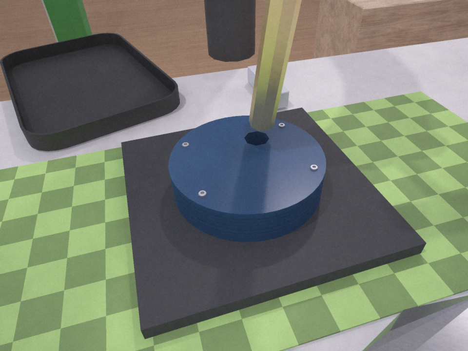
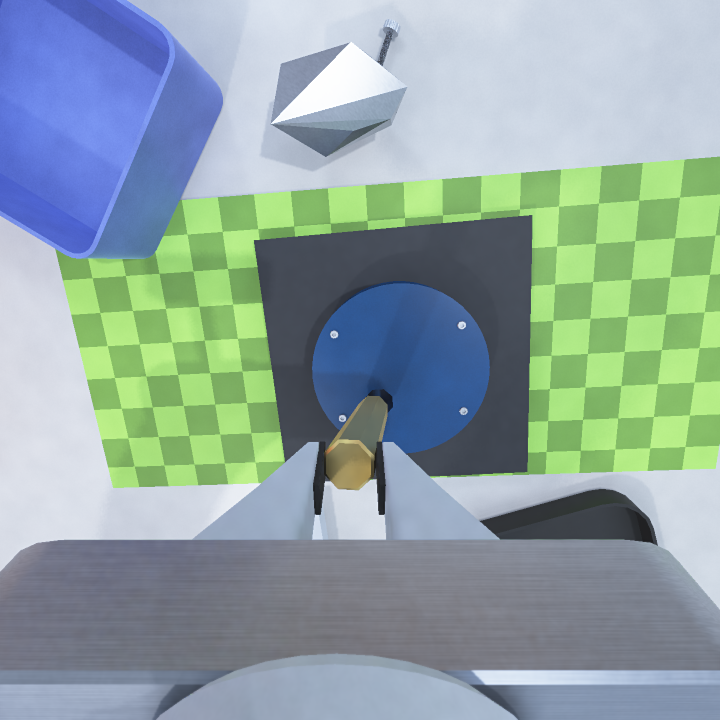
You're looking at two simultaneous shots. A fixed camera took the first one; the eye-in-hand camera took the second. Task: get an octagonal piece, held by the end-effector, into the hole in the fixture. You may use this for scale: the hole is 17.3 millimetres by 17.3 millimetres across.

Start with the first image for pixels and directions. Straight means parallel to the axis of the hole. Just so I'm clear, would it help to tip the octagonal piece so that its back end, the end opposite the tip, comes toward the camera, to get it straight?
No

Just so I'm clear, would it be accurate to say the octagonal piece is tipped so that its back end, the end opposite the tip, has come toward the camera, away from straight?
Yes

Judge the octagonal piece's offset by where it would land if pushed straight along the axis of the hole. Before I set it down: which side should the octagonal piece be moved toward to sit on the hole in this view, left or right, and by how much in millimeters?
Left, 3 millimeters

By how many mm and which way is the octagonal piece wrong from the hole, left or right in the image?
3 mm right

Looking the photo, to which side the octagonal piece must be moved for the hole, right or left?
Left

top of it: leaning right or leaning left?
right

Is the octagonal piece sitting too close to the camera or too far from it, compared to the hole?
Too far

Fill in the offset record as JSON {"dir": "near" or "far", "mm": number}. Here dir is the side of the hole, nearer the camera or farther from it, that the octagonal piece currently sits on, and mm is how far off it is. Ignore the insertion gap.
{"dir": "far", "mm": 1}

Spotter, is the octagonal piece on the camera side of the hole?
No
